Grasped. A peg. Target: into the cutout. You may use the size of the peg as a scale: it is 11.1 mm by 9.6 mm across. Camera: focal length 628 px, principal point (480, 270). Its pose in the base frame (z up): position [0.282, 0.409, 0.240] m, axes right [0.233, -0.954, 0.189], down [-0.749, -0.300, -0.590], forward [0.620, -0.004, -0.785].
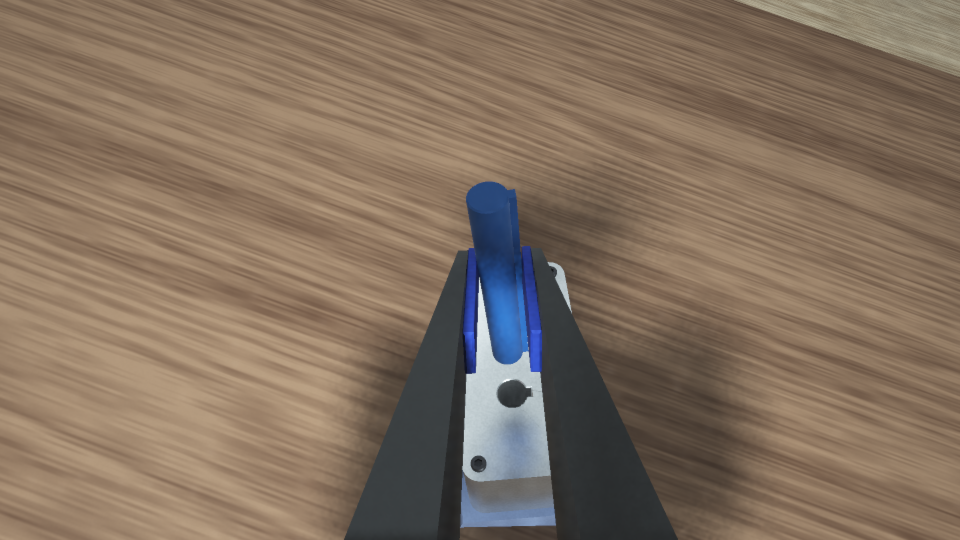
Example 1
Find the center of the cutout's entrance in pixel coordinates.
(512, 393)
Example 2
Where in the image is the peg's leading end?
(507, 351)
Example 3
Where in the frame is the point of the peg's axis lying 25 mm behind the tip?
(502, 308)
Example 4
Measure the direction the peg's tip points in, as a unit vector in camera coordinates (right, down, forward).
[0.10, 0.58, 0.81]
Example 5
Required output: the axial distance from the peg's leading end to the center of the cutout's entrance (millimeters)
27
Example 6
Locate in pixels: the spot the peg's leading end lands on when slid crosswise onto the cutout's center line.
(511, 355)
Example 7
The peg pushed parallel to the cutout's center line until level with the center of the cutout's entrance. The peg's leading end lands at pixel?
(509, 389)
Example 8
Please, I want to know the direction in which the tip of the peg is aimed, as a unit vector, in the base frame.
[0.09, -0.27, -0.96]
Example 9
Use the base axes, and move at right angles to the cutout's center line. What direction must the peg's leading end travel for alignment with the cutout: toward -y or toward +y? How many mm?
1 mm -y
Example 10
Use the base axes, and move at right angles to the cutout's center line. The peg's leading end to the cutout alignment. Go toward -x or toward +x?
-x
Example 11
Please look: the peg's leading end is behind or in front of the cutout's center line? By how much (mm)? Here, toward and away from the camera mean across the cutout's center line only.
1 mm behind
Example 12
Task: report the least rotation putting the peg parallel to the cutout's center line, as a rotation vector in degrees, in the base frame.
[3, 1, 0]
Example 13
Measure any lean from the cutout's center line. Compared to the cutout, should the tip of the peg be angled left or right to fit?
Left.
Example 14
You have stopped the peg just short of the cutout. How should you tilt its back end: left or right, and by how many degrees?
Right, 2.7°
